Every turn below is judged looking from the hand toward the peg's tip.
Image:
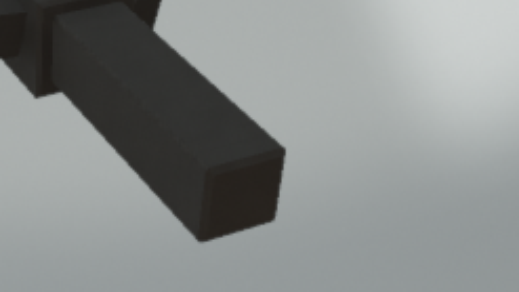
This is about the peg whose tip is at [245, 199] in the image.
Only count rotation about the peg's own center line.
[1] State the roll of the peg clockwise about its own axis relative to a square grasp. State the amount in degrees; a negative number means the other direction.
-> 5
